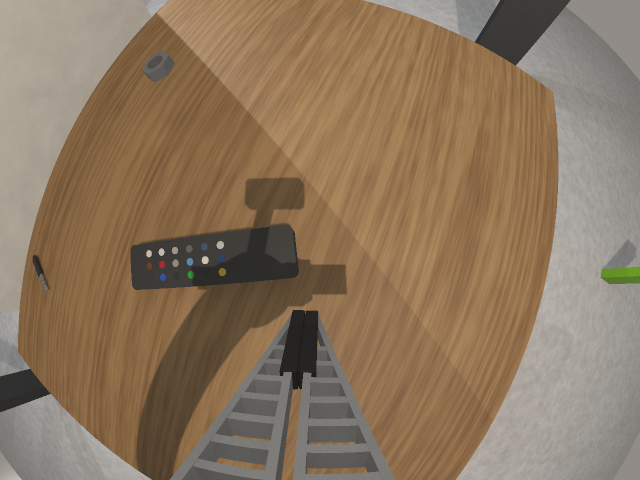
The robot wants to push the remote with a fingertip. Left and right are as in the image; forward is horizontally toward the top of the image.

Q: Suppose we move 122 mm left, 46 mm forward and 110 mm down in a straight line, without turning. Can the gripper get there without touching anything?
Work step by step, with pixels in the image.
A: Path of the gripper's tip: (305, 318) to (189, 245)
Height above the table: 113 mm to 4 mm
After 146 mm, a finger hits the remote at (192, 255).
Answer: No.
